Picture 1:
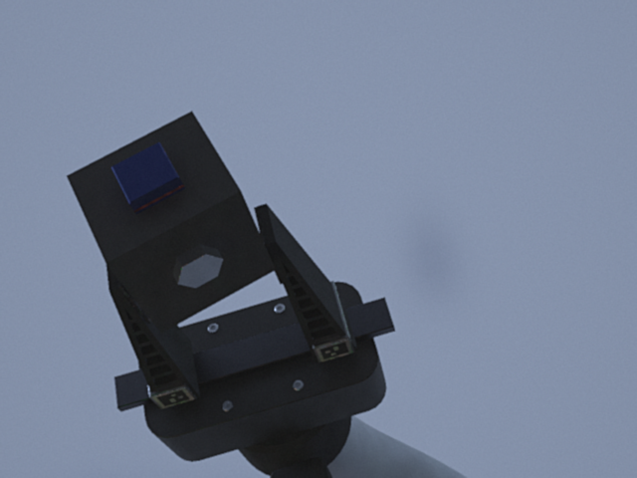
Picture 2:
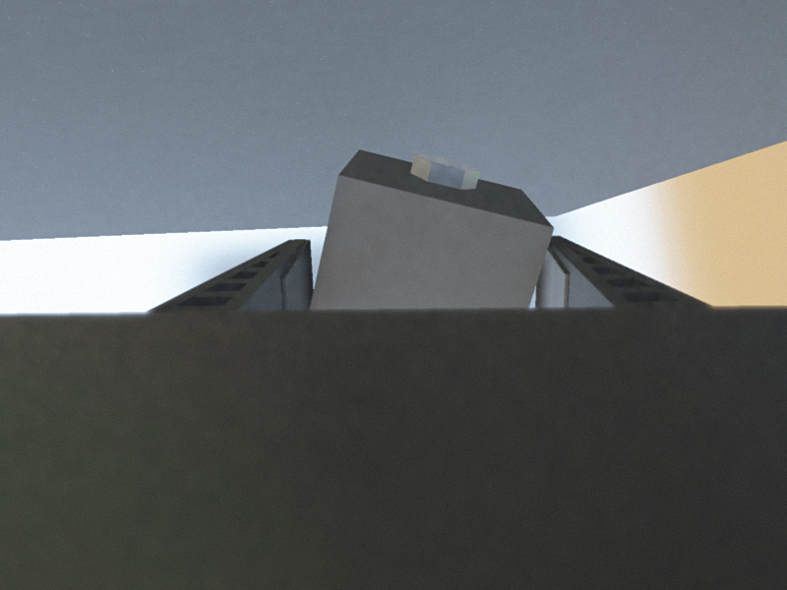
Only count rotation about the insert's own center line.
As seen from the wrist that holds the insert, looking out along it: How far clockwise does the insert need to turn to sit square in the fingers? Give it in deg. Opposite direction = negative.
-15
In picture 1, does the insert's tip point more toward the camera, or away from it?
toward
